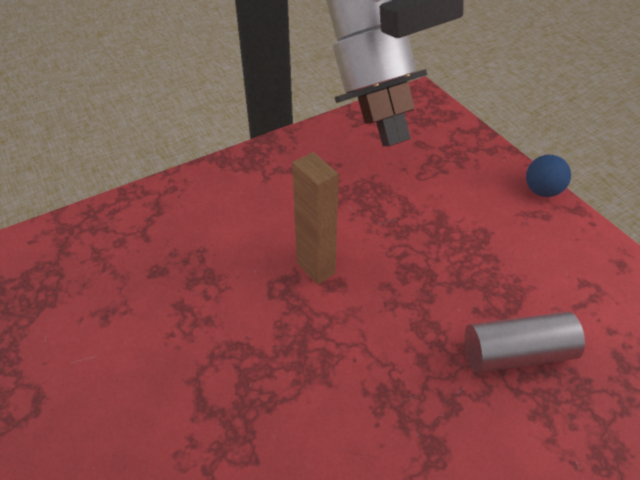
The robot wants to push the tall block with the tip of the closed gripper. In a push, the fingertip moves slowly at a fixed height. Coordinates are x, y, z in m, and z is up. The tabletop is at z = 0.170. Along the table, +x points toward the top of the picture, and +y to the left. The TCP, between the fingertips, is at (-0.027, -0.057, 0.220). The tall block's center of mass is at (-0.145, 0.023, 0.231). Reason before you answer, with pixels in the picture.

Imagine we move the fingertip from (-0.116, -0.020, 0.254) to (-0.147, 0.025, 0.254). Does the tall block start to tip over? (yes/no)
Center of mass: (315, 222)
Path: (365, 178) to (312, 204)
The push is 0.084 m up, and the edge of the base is 0.010 m past the center of mass.
Tipping takes table friction over about 0.1, and most tables have more.
Answer: yes
